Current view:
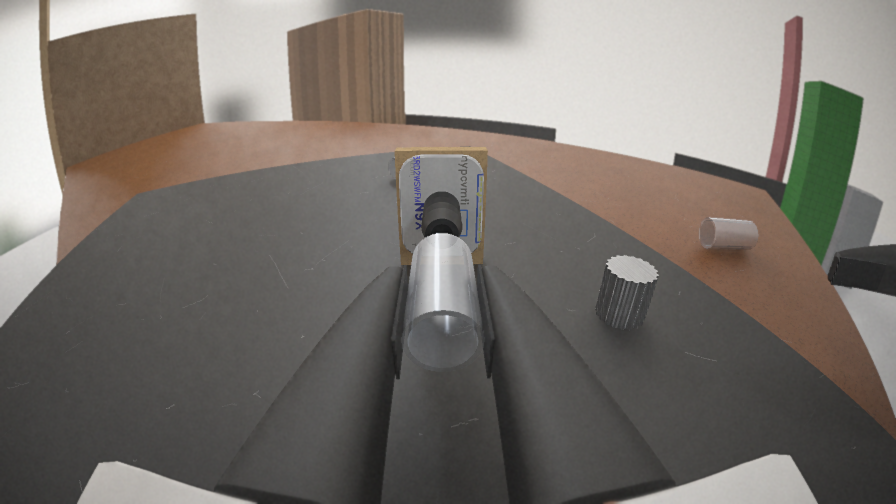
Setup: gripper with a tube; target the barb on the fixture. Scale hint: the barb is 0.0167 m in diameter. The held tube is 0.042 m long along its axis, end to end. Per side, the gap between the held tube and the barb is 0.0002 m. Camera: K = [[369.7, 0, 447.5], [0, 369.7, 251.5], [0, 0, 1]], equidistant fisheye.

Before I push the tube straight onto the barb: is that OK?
Yes. It's lined up and straight, so guide it straight on.
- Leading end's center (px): (442, 260)
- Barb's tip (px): (441, 234)
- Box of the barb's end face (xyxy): [425, 218, 458, 248]
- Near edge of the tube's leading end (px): (441, 232)
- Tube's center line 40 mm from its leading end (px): (442, 338)
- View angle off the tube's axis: 29 degrees
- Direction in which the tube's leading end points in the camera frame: [-0.02, -0.46, 0.89]
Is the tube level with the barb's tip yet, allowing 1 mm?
No
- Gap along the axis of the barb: 20.8 mm
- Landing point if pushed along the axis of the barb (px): (441, 234)
